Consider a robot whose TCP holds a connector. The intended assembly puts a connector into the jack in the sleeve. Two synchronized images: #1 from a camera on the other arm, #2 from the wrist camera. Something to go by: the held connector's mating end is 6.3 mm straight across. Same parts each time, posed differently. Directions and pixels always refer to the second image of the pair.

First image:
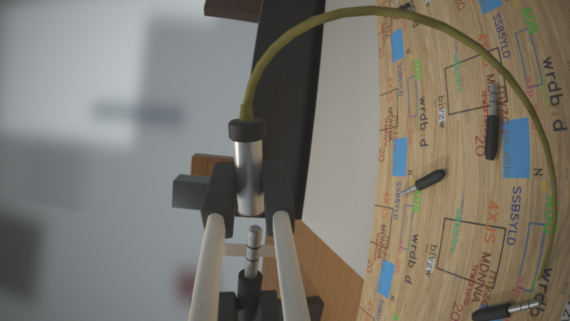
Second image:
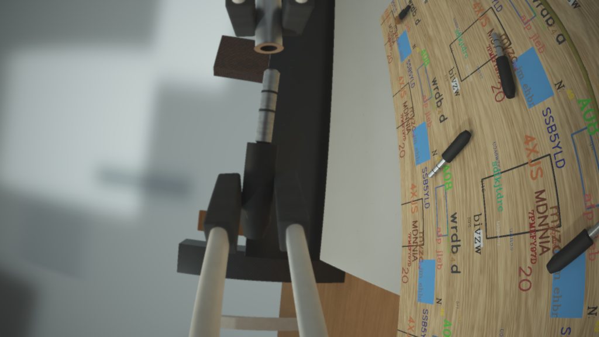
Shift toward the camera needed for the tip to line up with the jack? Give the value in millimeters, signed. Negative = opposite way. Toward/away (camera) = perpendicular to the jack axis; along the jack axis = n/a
1
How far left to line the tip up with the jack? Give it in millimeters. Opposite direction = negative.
1
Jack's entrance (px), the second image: [268, 48]
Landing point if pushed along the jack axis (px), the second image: [272, 49]

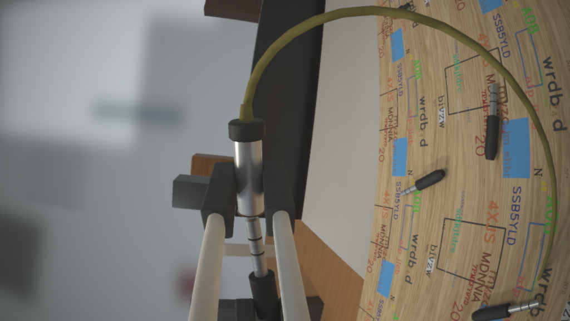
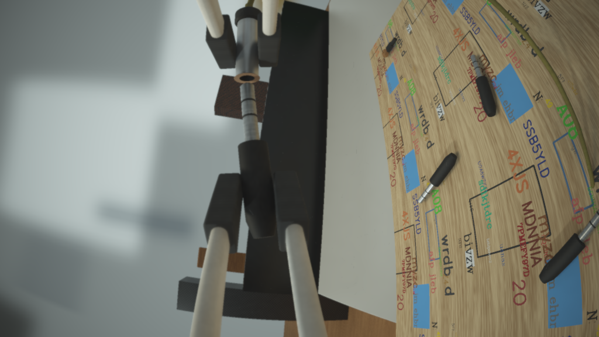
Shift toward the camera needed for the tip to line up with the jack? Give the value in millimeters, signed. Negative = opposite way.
0
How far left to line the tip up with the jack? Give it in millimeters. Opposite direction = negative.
0
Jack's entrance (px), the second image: [247, 78]
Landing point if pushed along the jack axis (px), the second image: [247, 78]

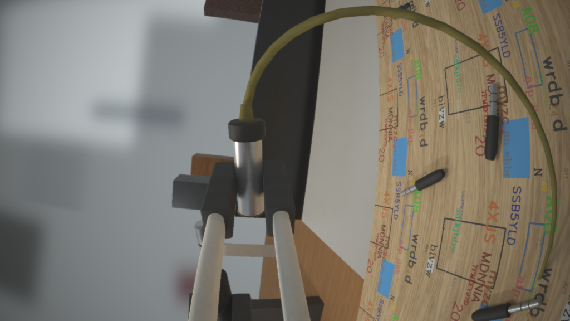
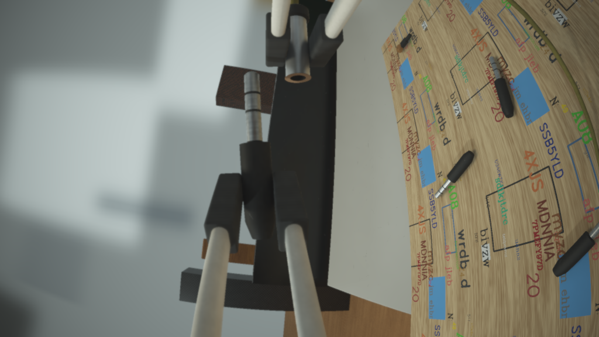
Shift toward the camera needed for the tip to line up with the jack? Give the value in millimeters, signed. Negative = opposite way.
-9
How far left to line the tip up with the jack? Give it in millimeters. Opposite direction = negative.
-20
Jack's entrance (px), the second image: [298, 78]
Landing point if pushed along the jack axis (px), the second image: [251, 72]

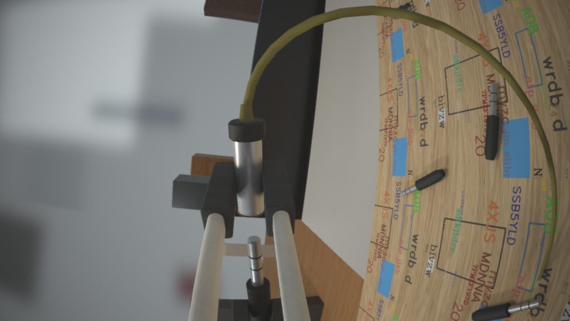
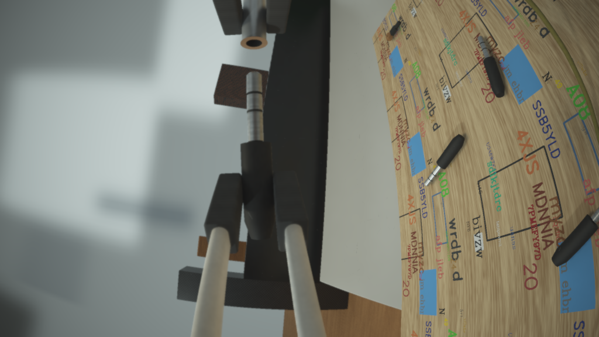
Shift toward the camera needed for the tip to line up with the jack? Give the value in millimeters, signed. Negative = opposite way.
0
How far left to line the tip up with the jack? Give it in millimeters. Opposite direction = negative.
0
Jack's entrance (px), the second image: [254, 43]
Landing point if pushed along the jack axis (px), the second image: [254, 43]

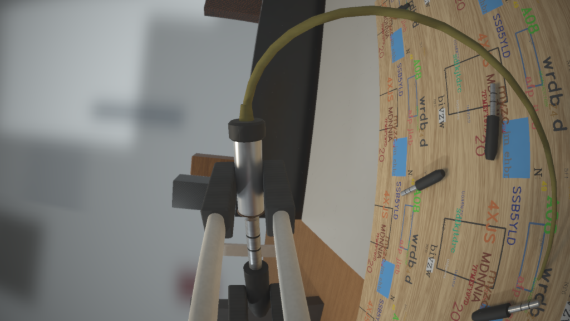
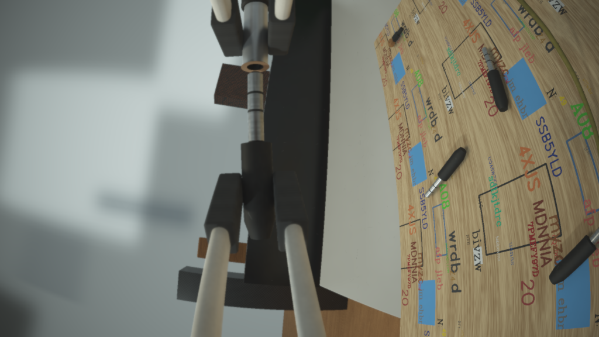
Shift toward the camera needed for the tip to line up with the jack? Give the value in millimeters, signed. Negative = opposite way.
0
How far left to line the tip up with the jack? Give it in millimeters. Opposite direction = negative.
0
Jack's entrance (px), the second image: [255, 67]
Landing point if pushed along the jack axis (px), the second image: [255, 67]

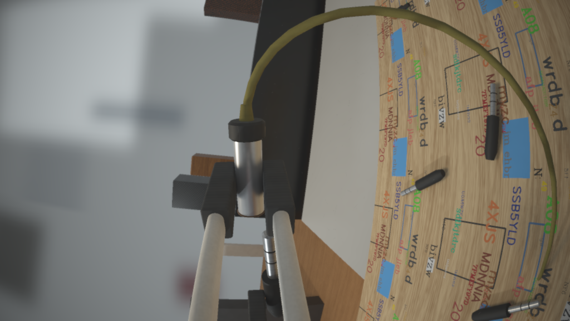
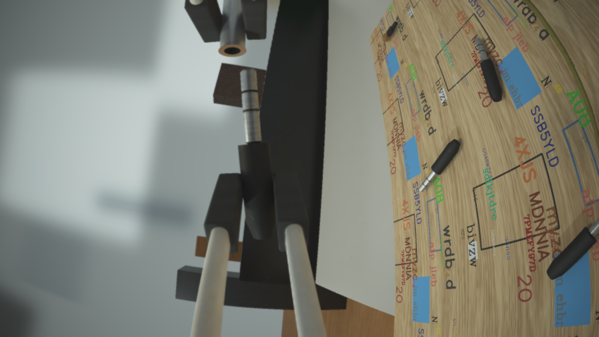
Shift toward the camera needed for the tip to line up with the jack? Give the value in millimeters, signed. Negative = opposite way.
-3
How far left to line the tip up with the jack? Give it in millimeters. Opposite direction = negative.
7
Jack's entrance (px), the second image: [232, 50]
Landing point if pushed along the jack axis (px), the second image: [248, 47]
